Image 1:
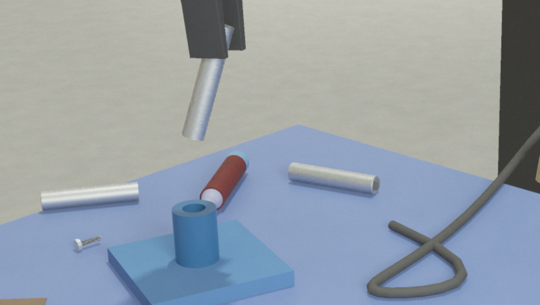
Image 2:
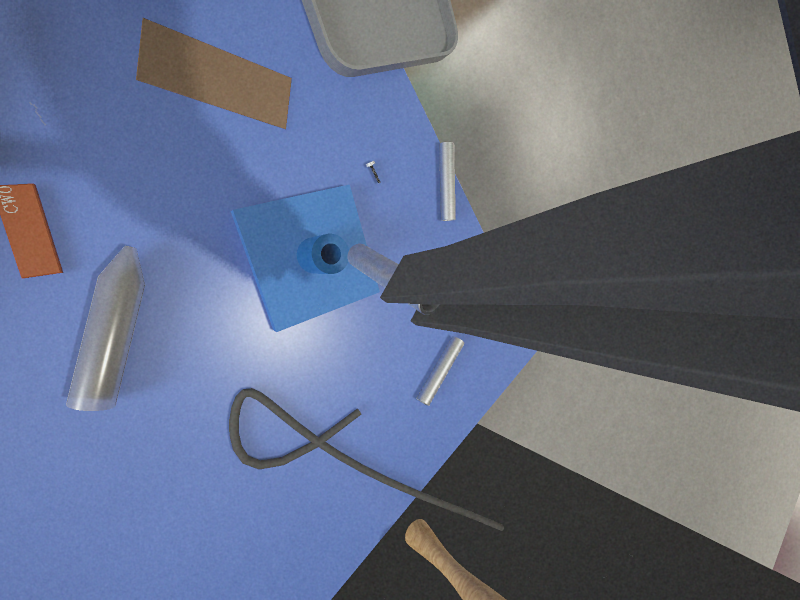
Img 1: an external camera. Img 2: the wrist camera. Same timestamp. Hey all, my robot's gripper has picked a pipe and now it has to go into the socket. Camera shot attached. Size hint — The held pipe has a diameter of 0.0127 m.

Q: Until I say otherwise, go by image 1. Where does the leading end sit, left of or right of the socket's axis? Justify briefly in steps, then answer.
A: Leading end at (192, 136), socket at (193, 208)
Gap along the axis ≈ 42.7 mm
Pushed straight in, it lands at (198, 208)
Its miss has a component of 4.1 px right
Scale that way ≈ 1.78 px/mm
Offset = 4.1 / 1.78 = 2.3 mm
Final answer: Right
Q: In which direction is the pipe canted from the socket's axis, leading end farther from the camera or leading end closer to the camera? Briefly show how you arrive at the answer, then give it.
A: If it were straight, the pipe would be seen about 71° from end-on
It's seen about 76° from end-on
Its rear end leans 76 - 71 = 5° farther from the camera, so its leading end points closer to the camera
Final answer: Closer
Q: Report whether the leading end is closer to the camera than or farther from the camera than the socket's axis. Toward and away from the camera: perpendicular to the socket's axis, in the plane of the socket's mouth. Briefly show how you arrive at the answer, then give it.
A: Image 1: leading end at (192, 136), socket at (193, 208)
Image 2: leading end at (358, 255), socket at (331, 253)
Let g be the gap along the axis, d the offset away from image 1's camera, and s the offset to the right in image 1
s ≈ 2.3 mm
In image 1 it looks 39.0 mm out along the axis: 0.93 g + 0.38 d = 39.0
In image 2 it looks 14.1 mm out along the axis: 0.37 g + 0.92 d - 0.13 s = 14.1
Solving: g = 42.5 mm, d = -1.5 mm
Final answer: Closer
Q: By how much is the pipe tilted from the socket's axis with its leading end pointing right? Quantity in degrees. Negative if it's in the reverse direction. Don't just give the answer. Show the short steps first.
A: Leading end at (192, 136)
30 mm back along its center line: (206, 85)
If it were straight, that would be at (189, 84)
The difference has a component of 17.6 px right
At about 1.85 px/mm, that's 17.6 / 1.85 = 9.5 mm
Its rear end leans asin(9.5 / 30) = 18° that way, so its leading end points left
Final answer: -18
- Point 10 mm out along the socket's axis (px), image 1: (192, 191)
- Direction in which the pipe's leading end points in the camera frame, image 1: [-0.27, 0.94, 0.23]
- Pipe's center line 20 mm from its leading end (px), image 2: (377, 267)
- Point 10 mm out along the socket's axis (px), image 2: (337, 253)
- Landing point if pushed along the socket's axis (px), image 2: (329, 257)
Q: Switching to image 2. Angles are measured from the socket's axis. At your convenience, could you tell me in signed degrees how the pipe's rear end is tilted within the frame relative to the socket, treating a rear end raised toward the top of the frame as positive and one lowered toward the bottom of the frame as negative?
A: -19°
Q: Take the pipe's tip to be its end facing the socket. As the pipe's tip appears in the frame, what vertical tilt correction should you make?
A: Tip tilted down
